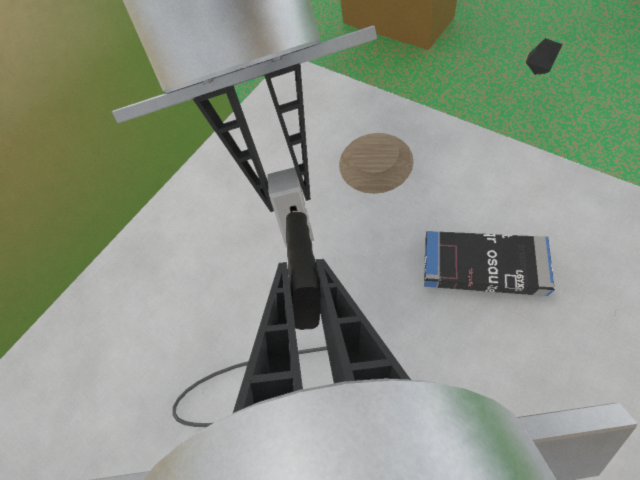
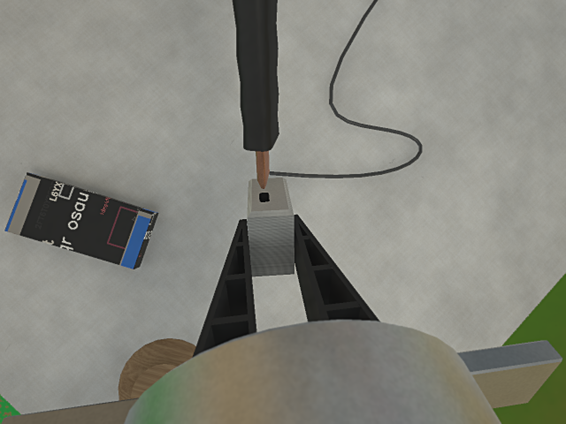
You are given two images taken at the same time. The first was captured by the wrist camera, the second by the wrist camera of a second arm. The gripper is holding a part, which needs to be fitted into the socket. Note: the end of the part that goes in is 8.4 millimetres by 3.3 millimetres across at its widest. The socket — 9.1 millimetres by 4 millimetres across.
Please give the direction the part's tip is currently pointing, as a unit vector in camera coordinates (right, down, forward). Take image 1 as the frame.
[-0.11, -0.42, 0.90]
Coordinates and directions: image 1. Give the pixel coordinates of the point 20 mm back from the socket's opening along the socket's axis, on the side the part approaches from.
[297, 232]
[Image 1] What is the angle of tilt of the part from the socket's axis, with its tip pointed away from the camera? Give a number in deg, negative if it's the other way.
+8
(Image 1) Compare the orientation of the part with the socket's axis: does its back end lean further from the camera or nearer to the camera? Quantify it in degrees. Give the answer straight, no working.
8 degrees nearer
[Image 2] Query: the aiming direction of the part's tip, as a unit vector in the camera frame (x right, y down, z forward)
[0.01, 0.83, 0.56]
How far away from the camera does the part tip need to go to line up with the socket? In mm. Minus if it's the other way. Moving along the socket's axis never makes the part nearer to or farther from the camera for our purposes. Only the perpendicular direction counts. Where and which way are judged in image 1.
+2
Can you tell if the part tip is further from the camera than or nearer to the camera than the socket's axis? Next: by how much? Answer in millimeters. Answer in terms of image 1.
2 mm nearer
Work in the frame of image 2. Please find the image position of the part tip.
[263, 186]
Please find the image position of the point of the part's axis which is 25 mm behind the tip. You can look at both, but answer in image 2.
[261, 123]
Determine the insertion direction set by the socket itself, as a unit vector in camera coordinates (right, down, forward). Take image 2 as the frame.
[0.02, 0.90, 0.44]
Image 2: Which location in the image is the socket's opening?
[264, 197]
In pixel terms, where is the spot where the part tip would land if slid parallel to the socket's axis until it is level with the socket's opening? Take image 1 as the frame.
[293, 210]
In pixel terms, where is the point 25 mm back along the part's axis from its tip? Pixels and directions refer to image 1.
[297, 235]
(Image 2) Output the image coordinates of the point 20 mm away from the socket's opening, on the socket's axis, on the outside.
[261, 148]
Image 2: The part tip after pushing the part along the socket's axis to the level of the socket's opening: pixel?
[264, 198]
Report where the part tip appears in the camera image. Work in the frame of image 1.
[294, 215]
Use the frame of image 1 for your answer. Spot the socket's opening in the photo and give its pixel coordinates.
[294, 212]
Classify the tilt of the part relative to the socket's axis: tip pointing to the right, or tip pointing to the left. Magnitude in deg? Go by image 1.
1 degree right
